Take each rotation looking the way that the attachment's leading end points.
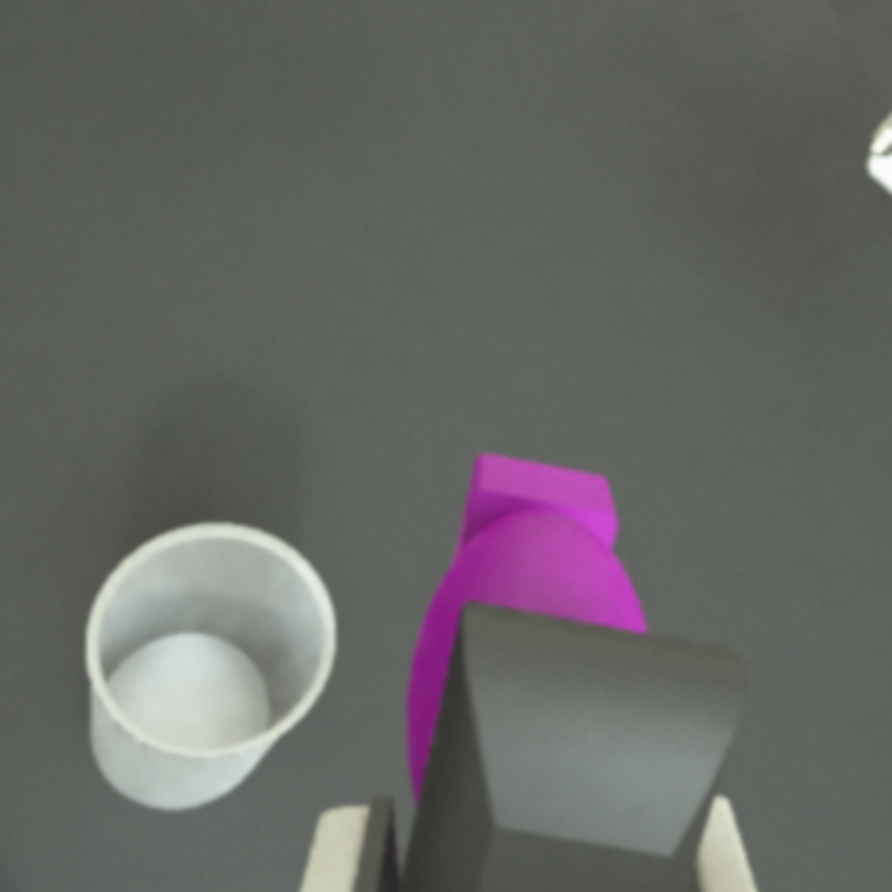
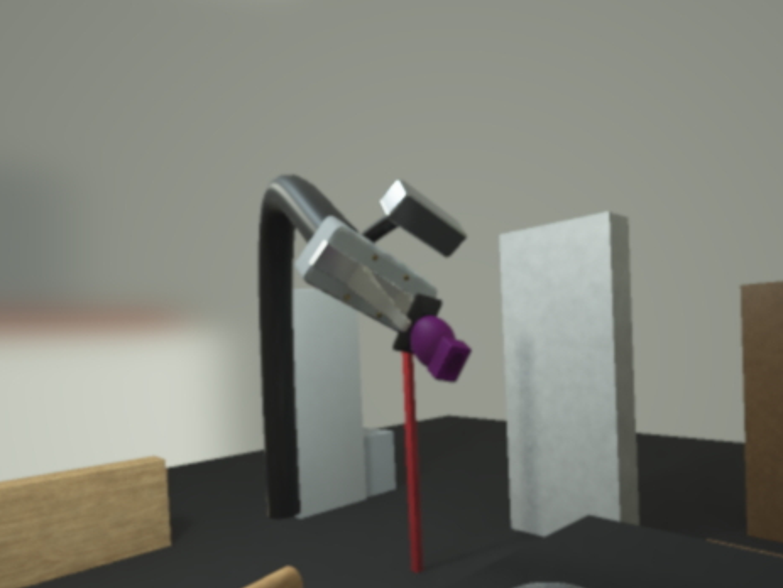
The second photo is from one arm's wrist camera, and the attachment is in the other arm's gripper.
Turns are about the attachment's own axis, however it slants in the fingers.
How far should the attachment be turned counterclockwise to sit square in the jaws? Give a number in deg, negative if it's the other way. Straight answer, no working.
14
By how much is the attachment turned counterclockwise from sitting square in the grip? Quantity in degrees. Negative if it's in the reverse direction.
-14
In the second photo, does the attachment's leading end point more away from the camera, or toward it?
toward
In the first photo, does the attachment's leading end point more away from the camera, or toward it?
away
